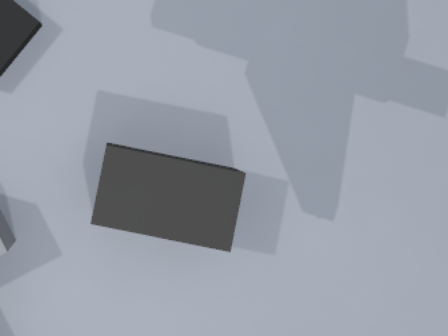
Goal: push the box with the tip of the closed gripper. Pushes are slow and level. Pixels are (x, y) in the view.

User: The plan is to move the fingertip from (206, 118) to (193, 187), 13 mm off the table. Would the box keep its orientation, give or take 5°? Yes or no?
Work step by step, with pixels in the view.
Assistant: In the view, it goes mostly down.
The center of mass is at (165, 194).
The push's line passes right of the center of mass.
Pushing down, right of the center of mass, turns it clockwise.
Answer: No
